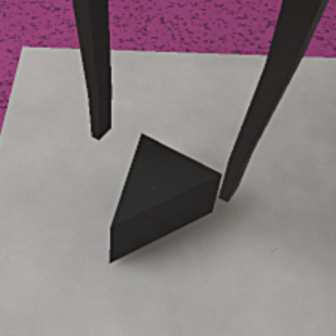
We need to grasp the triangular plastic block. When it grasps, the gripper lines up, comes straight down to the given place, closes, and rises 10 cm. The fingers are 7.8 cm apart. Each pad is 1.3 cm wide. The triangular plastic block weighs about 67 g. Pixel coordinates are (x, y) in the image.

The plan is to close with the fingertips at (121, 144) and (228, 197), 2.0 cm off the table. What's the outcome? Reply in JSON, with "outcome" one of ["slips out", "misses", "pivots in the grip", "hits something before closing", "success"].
{"outcome": "success"}
